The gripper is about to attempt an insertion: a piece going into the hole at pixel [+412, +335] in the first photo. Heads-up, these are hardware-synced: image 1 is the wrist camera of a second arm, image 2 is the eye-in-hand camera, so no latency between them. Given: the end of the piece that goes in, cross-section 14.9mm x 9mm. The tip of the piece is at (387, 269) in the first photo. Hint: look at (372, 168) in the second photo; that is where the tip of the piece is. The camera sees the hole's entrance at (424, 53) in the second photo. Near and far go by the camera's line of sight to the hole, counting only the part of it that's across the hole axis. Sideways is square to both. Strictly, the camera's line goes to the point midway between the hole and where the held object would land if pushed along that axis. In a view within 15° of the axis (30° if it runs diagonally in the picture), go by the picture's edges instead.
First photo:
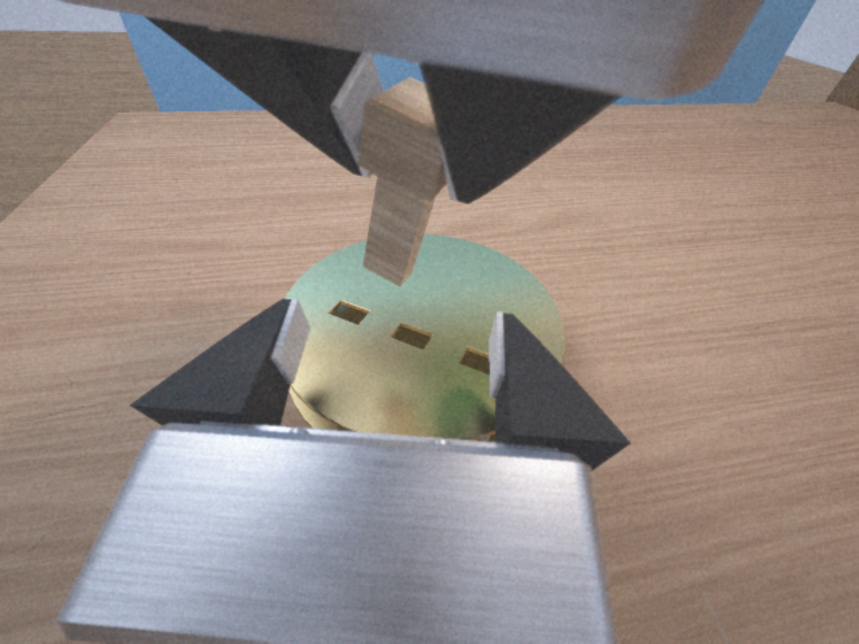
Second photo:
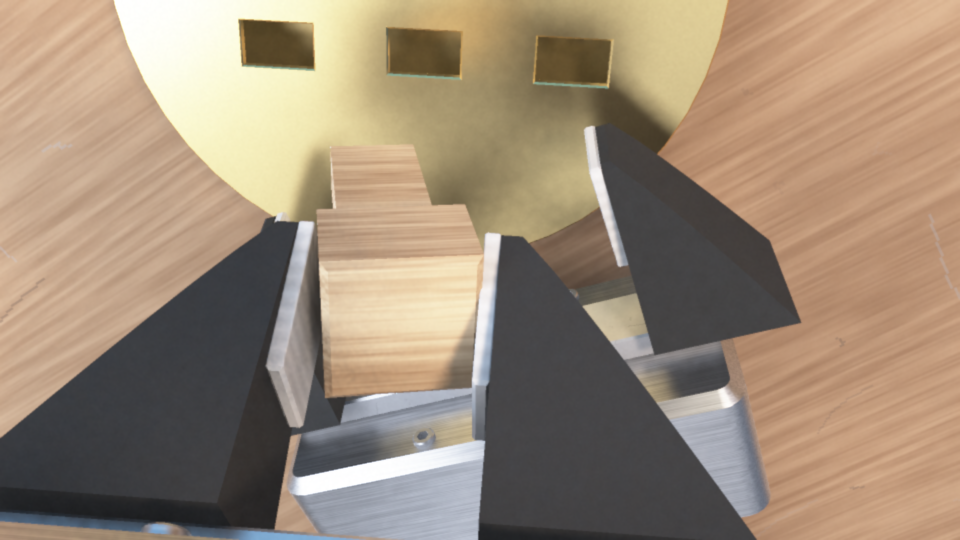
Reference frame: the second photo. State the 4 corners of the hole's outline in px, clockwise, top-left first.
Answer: (387, 28), (461, 32), (459, 78), (388, 73)
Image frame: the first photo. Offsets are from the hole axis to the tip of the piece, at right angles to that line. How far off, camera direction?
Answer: 7.5 mm too close to the camera.
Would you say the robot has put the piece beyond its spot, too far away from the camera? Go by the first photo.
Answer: No
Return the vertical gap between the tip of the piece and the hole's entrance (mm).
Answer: 42.5
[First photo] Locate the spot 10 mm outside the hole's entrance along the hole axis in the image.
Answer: (412, 319)
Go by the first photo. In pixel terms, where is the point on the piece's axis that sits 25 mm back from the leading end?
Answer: (401, 211)
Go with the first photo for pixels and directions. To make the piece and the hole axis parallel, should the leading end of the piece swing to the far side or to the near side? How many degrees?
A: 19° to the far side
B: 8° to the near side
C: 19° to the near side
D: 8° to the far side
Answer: B
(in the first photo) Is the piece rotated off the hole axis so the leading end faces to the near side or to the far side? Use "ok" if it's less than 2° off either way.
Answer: Far side
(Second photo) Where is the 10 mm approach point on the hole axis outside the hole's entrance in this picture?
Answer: (418, 65)
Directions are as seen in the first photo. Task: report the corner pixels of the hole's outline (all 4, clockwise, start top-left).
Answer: (401, 322), (433, 333), (423, 349), (390, 336)
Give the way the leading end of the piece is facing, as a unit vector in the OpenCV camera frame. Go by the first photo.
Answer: [-0.25, 0.59, 0.77]
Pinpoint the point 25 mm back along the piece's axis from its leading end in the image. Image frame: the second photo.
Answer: (383, 228)
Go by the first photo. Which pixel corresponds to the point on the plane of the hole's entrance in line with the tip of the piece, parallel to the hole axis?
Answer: (391, 348)
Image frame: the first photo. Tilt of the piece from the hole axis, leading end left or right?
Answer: Left
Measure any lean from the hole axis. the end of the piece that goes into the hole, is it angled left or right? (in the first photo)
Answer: left
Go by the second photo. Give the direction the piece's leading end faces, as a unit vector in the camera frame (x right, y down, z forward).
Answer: [-0.17, -0.47, 0.86]
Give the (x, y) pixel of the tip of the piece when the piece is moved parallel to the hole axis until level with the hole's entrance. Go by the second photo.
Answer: (403, 100)
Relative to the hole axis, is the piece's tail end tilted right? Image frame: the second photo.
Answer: Yes
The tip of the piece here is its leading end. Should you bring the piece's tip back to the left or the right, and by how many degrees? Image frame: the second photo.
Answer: The right, 13°
